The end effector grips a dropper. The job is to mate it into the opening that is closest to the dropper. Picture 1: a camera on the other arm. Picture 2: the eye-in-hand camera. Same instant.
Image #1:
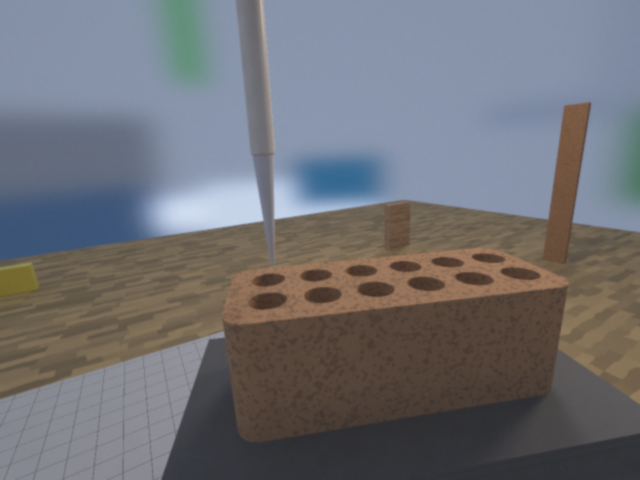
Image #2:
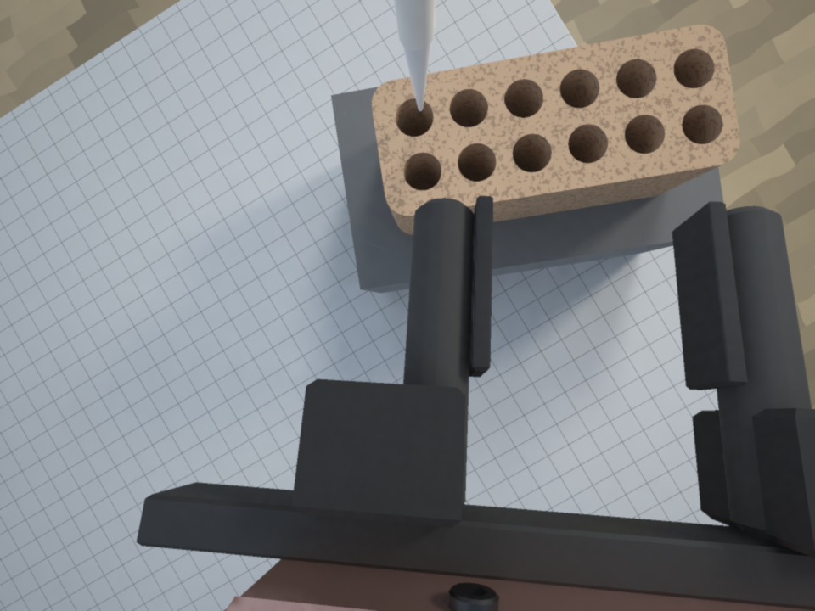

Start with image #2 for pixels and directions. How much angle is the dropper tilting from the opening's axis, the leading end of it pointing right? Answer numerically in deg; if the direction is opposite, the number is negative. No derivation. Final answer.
0
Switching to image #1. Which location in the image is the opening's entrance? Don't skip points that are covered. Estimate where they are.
(268, 279)
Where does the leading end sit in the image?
(272, 263)
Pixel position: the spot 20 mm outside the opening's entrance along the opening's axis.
(264, 240)
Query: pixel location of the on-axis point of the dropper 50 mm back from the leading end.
(263, 157)
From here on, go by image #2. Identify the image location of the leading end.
(420, 108)
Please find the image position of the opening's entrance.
(414, 117)
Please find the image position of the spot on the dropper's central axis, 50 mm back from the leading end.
(416, 35)
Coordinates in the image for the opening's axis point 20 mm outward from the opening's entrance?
(412, 95)
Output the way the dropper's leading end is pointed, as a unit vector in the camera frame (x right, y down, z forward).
[0.05, -0.01, 1.00]
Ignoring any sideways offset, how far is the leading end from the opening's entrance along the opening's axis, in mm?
8.0 mm
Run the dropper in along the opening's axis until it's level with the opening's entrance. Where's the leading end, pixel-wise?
(421, 117)
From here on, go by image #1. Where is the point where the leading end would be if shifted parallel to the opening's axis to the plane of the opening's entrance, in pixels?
(274, 279)
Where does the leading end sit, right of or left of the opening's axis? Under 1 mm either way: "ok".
Right
